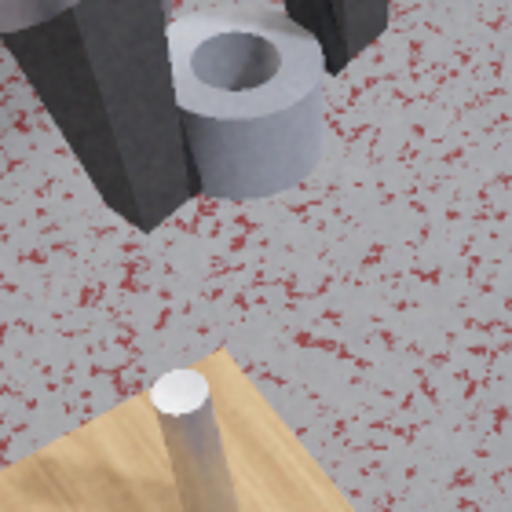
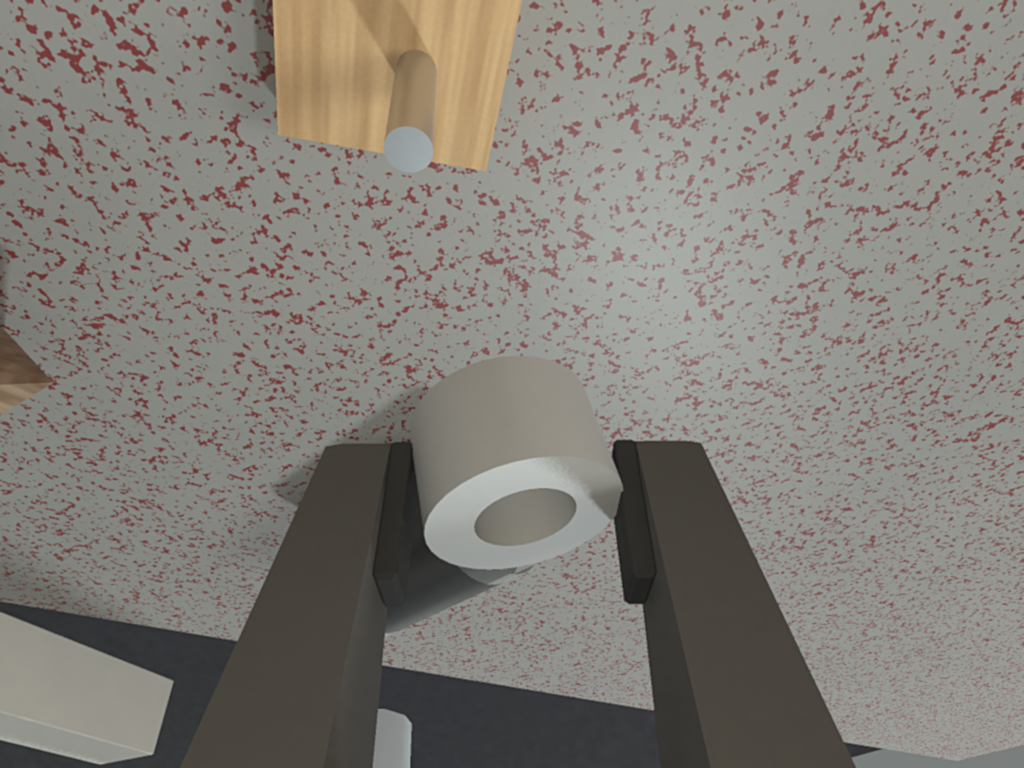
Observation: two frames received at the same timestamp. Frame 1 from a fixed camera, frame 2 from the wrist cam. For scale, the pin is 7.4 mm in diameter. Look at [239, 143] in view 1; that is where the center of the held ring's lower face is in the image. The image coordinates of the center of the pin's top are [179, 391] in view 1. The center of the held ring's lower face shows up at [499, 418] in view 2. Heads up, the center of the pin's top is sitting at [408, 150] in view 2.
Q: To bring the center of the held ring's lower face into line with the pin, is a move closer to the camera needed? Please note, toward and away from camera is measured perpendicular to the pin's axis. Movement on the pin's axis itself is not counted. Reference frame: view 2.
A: yes
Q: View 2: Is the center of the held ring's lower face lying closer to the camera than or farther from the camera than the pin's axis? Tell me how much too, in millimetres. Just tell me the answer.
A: farther, 7.7 mm
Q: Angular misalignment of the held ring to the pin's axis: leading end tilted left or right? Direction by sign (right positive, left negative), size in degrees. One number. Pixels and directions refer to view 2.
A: -9
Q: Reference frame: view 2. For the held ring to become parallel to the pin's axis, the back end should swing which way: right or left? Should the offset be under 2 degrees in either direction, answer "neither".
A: left
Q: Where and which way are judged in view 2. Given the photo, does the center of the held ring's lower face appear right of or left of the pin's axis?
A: right
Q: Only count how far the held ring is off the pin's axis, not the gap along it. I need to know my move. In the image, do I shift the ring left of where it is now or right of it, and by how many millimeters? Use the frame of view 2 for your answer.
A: Left of it, 12.2 mm
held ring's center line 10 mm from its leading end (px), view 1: [236, 81]
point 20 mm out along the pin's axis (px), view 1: [154, 296]
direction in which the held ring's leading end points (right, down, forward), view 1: [-0.10, 0.71, 0.70]
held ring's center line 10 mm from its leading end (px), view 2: [518, 491]
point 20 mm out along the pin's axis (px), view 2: [400, 226]
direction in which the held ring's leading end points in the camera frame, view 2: [-0.21, -0.72, 0.66]
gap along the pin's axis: 45.6 mm
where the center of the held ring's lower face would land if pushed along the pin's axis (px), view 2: [487, 199]
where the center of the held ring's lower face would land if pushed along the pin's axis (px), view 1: [290, 371]
